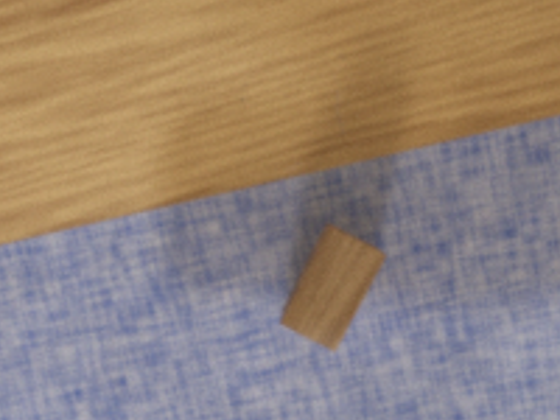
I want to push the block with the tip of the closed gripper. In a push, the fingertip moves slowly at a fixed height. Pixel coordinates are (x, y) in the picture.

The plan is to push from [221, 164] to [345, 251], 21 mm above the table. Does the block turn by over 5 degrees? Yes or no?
Yes
